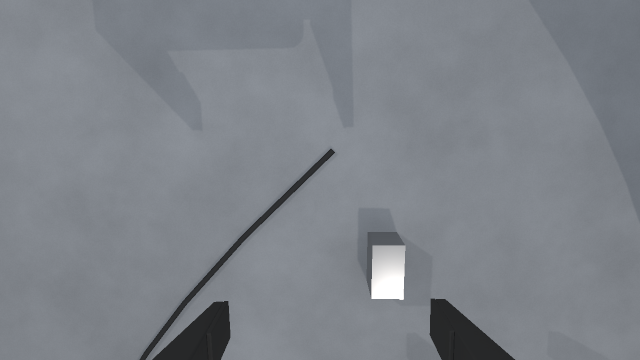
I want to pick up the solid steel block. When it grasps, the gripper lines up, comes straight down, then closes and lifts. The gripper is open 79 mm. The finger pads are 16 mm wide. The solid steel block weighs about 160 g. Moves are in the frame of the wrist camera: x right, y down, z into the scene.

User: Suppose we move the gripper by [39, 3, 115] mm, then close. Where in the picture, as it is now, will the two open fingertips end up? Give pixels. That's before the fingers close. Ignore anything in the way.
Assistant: [325, 262] and [438, 261]

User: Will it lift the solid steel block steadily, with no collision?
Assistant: Yes

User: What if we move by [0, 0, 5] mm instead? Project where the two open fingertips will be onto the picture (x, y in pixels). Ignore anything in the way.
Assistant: [232, 314] and [426, 311]

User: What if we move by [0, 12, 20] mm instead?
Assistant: [240, 329] and [417, 327]
